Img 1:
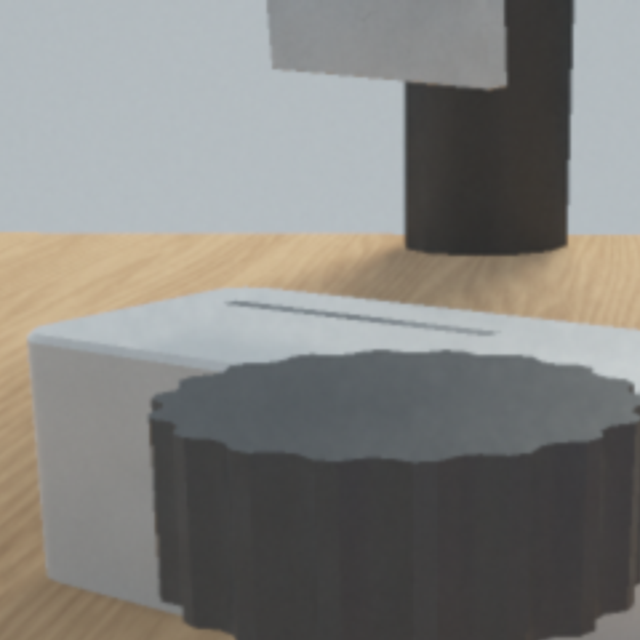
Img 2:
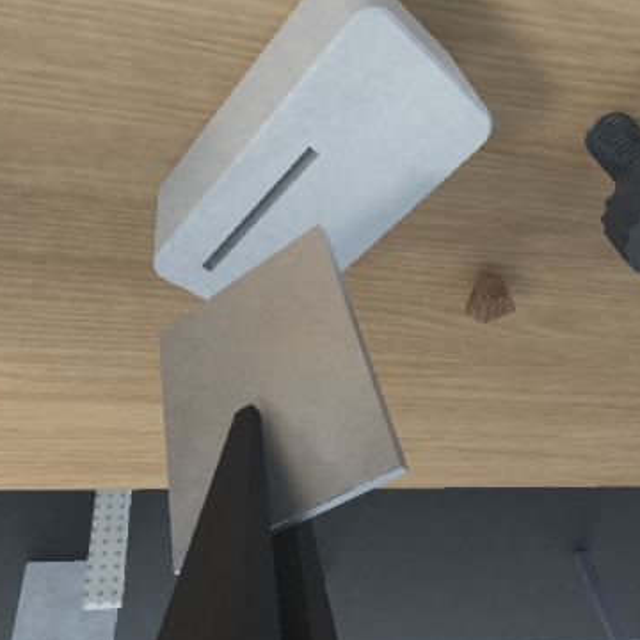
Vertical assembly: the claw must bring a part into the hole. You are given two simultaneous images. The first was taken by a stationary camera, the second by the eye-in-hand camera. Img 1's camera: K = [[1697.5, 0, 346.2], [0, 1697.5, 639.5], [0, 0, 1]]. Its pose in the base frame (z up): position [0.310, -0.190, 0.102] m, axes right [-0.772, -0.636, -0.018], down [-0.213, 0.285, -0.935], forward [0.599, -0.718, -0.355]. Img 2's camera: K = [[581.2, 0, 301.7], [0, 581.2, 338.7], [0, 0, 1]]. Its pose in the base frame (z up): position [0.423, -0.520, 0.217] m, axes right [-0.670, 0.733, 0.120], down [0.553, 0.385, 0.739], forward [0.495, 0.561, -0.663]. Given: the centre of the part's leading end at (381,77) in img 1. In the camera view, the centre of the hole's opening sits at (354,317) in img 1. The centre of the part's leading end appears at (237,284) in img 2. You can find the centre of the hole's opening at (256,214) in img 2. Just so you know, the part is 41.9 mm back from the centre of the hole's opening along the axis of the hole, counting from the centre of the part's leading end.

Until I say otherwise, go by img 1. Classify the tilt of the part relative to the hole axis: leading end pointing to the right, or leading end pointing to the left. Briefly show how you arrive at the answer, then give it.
Leading end at (381,77)
10 mm back along its center line: (377,18)
If it were straight, that would be at (380,18)
The difference has a component of 2.9 px to the left
At about 5.59 px/mm, that's 2.9 / 5.59 = 0.5 mm
Its tail end leans asin(0.5 / 10) = 3° that way, so its leading end points to the right
Answer: Right

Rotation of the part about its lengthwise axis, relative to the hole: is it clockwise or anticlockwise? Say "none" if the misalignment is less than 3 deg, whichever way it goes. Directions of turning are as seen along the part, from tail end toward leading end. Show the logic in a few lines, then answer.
Across its leading end, its midline runs from (372,78) to (389,75)
Matched to the hole, that would run from (374,78) to (387,75)
So it's rolled about 13° clockwise
Answer: Clockwise

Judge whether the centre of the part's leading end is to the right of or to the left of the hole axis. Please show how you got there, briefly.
Leading end at (381,77), hole at (354,317)
Gap along the axis ≈ 41.9 mm
Pushed straight in, it lands at (383,309)
Its miss has a component of 29.3 px to the right
Scale that way ≈ 5.33 px/mm
Offset = 29.3 / 5.33 = 5.5 mm
Answer: Right

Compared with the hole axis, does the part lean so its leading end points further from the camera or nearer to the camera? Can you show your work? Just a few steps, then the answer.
If it were straight, the part would be seen about 88° from end-on
It's seen about 83° from end-on
Its tail end leans 88 - 83 = 5° nearer to the camera, so its leading end points further from the camera
Answer: Further

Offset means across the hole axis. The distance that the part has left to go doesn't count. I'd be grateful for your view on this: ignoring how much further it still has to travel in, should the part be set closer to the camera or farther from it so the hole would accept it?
closer

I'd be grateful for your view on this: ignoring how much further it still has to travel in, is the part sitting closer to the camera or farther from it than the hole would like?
farther
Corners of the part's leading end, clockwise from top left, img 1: (272,69), (288,66), (506,86), (489,89)
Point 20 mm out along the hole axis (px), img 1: (352,206)
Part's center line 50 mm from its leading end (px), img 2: (264,429)
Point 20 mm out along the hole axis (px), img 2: (260,250)
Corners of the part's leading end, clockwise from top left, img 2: (158,332), (318,222), (326,230), (167,337)
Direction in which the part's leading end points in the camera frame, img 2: [-0.20, -0.77, 0.61]
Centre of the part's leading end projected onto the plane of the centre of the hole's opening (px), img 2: (232,201)
